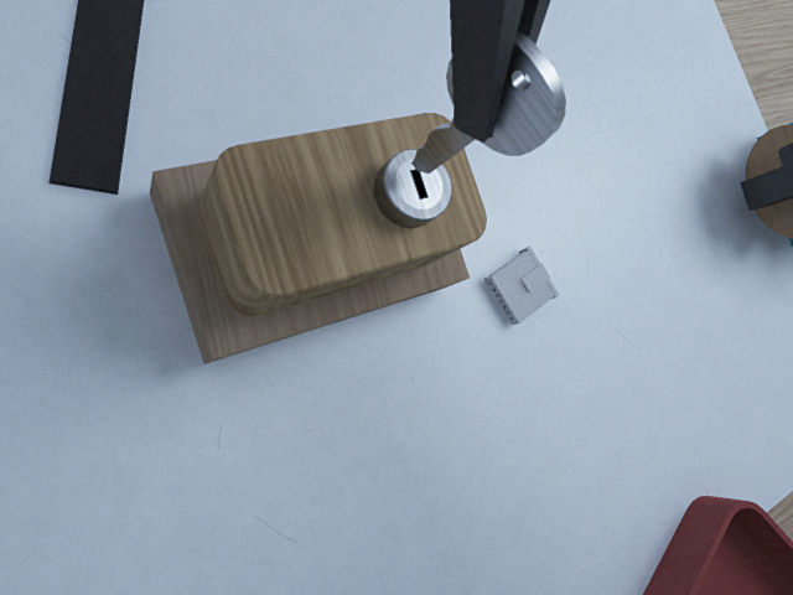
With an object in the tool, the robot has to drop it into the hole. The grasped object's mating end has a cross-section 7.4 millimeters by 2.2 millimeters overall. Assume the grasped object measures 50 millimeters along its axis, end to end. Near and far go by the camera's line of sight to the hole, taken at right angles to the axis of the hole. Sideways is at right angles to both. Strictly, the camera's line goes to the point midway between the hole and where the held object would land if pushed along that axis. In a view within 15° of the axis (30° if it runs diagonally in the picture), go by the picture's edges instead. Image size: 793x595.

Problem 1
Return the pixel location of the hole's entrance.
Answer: (419, 184)
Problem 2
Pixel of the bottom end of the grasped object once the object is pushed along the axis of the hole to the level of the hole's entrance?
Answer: (407, 172)
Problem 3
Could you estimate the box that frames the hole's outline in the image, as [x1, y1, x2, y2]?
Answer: [409, 168, 429, 200]
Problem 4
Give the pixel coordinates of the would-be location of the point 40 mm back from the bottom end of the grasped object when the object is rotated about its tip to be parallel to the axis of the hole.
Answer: (506, 89)
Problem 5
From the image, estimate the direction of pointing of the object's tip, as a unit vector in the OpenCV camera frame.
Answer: [-0.42, 0.17, 0.89]
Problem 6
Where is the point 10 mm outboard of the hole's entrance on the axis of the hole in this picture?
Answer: (437, 170)
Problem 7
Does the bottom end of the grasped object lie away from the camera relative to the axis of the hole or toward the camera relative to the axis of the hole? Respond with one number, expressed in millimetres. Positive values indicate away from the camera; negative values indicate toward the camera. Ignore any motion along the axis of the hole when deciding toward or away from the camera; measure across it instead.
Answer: -0.6
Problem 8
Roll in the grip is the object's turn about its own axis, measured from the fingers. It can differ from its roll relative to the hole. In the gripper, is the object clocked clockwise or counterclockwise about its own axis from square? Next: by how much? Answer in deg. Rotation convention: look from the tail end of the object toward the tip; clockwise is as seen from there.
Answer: Clockwise, 6°
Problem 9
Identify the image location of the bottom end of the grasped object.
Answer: (416, 164)
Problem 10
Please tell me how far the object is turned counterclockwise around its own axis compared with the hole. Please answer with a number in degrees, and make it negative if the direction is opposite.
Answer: +24
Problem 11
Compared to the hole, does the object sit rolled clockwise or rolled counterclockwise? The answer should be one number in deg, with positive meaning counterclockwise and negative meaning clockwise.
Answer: +24
